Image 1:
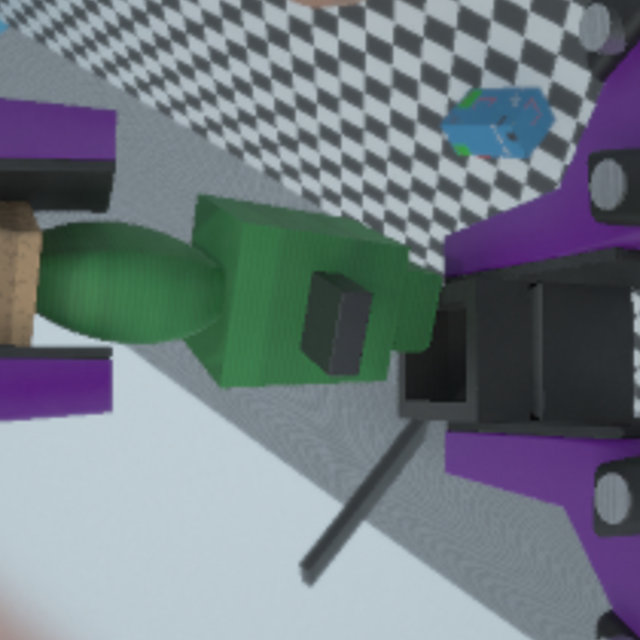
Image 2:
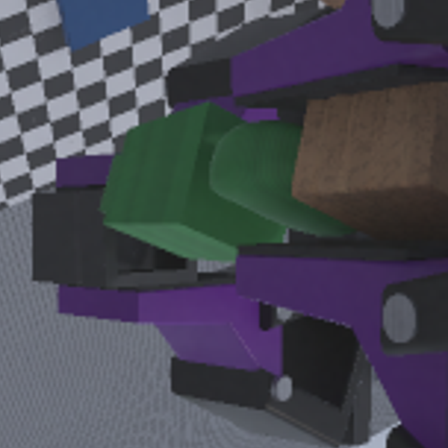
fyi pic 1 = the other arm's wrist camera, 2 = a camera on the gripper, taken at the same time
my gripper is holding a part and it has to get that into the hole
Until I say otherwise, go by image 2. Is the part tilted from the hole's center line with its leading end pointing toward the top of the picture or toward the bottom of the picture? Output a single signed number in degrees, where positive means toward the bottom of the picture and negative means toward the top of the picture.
2
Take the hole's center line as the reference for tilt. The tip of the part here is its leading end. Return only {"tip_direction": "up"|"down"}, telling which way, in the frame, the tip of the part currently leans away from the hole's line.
{"tip_direction": "down"}
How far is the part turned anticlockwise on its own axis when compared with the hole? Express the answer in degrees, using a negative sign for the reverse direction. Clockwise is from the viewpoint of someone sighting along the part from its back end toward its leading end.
-20
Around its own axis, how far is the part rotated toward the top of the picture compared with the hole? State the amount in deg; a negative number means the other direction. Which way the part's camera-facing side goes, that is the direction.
20
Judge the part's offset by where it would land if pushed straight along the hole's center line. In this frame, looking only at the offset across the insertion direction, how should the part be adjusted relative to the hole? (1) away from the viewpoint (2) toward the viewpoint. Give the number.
1
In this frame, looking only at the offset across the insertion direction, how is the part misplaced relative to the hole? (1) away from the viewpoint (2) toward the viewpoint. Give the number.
2
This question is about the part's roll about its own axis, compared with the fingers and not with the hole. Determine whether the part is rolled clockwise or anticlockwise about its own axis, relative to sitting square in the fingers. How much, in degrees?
Clockwise, 20°
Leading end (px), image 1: (414, 299)
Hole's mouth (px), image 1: (434, 353)
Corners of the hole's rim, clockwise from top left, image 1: (404, 309), (465, 299), (466, 402), (405, 401)
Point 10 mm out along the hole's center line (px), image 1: (355, 352)
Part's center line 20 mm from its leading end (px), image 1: (255, 287)
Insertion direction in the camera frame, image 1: [0.96, 0.02, 0.29]
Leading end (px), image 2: (133, 196)
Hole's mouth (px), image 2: (152, 237)
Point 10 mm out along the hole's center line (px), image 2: (193, 237)
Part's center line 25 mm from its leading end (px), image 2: (242, 186)
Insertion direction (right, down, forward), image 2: [-0.50, 0.06, 0.86]
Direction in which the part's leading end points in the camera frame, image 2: [-0.50, 0.09, 0.86]
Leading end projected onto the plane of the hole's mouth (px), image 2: (132, 196)
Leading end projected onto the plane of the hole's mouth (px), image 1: (417, 299)
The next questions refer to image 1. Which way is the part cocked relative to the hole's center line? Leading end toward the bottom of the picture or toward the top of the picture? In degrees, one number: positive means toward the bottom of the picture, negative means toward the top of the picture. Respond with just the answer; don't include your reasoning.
2
